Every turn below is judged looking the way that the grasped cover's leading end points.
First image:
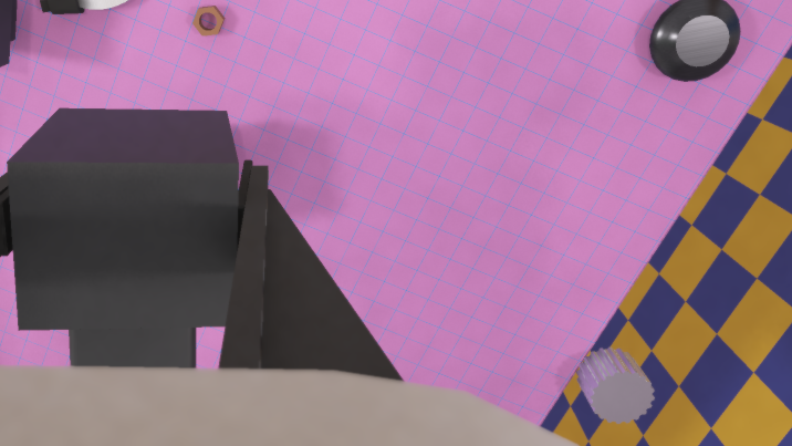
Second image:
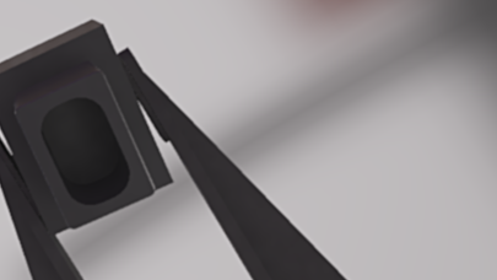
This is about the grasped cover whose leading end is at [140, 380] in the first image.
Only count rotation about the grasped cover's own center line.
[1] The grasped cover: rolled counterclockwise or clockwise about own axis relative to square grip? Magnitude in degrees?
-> counterclockwise, 6.7°
